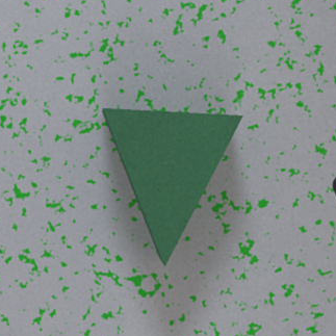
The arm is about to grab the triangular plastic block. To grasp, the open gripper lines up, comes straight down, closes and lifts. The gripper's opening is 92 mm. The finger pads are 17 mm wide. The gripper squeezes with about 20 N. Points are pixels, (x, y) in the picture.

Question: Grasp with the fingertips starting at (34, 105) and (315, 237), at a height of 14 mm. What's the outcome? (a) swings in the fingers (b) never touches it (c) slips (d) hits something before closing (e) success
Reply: e
